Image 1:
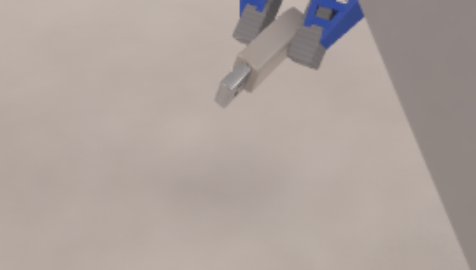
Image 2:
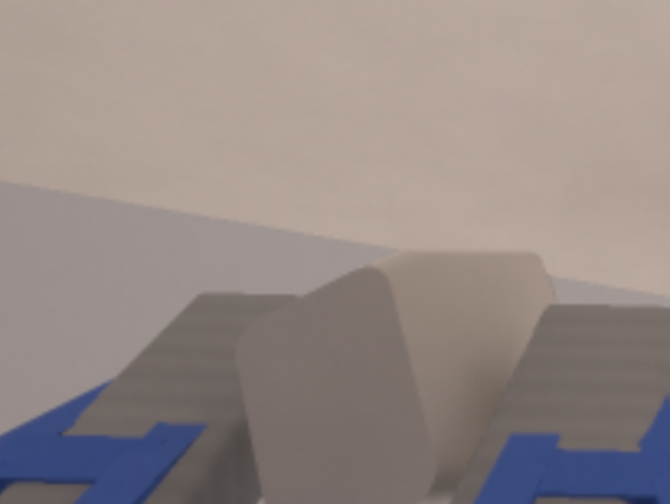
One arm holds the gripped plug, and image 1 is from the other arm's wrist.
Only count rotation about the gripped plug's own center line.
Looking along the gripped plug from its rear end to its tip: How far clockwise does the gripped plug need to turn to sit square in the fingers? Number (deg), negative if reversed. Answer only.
28

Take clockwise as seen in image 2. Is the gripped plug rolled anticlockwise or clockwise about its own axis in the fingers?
anticlockwise

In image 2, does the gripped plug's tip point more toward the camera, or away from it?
away

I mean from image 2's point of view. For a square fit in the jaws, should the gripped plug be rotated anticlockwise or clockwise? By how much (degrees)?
28° clockwise

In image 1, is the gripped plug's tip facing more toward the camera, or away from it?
toward
